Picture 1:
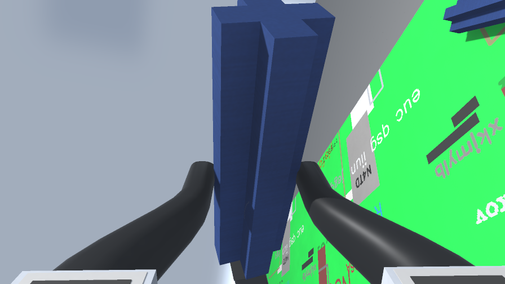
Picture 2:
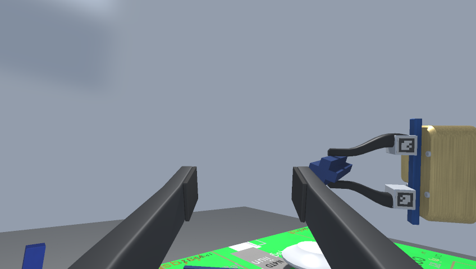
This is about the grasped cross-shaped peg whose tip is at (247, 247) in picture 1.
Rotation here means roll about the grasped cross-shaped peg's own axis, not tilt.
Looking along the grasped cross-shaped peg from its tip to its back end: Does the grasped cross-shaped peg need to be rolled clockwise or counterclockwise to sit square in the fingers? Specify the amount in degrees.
16.2° counterclockwise
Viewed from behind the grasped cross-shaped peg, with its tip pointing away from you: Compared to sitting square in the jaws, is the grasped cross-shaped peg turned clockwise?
no
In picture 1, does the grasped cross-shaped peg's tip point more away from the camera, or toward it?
away
